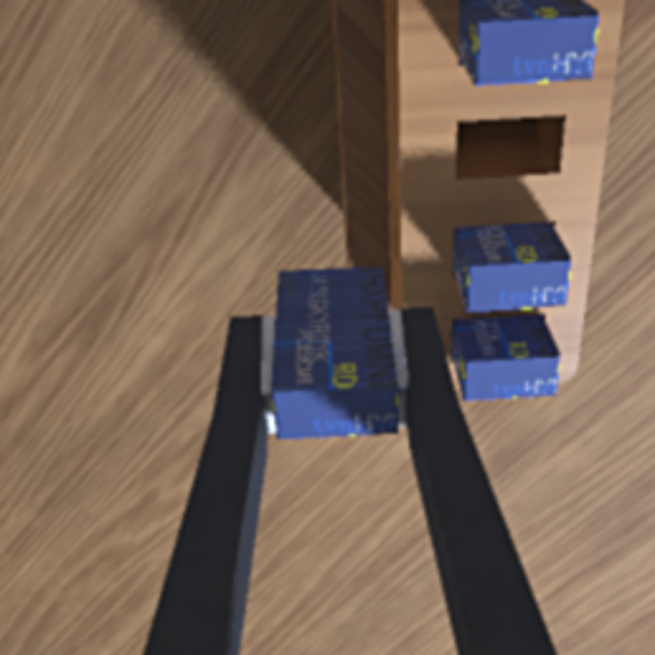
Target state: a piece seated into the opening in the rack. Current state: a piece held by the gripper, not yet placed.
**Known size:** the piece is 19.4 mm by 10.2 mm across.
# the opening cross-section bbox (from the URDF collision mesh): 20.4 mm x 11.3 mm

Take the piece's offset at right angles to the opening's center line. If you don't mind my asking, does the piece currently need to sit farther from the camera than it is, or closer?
closer
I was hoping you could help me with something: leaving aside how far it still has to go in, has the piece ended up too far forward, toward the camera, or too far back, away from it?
back
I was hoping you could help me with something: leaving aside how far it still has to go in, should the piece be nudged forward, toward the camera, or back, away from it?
forward
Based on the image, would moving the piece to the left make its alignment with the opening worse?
Yes
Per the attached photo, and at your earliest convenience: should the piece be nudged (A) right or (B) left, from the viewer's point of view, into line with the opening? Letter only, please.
A
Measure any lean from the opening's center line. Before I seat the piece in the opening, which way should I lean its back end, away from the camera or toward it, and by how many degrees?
Toward the camera, by 2 degrees.
